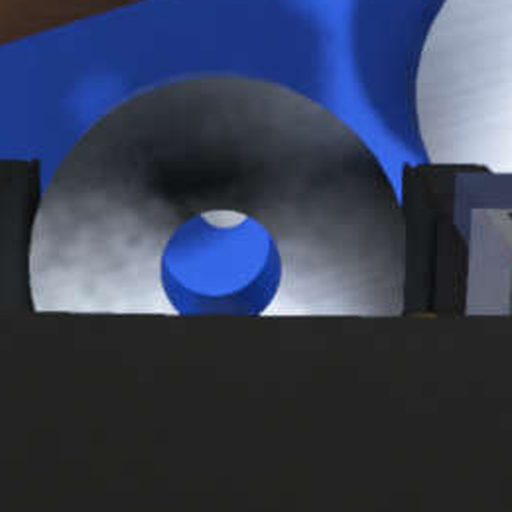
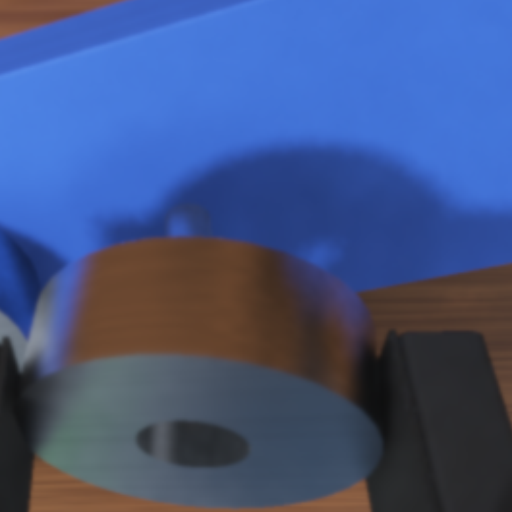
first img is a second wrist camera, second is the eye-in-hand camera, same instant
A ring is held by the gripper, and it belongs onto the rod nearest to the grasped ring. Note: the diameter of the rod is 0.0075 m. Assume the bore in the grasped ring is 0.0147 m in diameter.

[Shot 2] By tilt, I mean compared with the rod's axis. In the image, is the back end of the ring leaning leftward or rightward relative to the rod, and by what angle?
Leftward, 7°
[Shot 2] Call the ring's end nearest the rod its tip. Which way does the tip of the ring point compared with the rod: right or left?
Right
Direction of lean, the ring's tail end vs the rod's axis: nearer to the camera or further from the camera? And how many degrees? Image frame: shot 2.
Further, 3°
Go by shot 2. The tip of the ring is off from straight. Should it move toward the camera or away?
away
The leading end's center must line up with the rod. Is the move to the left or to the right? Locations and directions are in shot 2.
Left
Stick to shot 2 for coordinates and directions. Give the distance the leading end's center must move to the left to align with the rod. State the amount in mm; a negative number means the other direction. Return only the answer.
1.3
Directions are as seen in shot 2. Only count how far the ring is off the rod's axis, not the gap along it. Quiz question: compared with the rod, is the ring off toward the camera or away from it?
Toward it
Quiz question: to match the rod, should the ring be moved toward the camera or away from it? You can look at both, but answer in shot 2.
Away from it
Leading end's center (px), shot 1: (215, 242)
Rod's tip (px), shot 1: (224, 201)
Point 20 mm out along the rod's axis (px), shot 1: (214, 240)
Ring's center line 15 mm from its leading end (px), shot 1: (220, 269)
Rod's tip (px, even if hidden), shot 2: (192, 341)
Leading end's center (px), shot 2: (201, 338)
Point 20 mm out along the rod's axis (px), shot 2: (197, 468)
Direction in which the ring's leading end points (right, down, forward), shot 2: [0.12, -0.82, 0.55]
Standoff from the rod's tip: 3.0 mm
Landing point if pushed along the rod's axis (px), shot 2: (200, 321)
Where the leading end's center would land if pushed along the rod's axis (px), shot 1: (216, 236)
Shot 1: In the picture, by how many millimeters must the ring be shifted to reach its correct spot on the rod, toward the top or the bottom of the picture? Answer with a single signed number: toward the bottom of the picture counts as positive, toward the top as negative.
-5.0 mm
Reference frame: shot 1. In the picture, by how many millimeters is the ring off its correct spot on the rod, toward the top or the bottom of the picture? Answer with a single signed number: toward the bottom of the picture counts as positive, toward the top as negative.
+5.0 mm
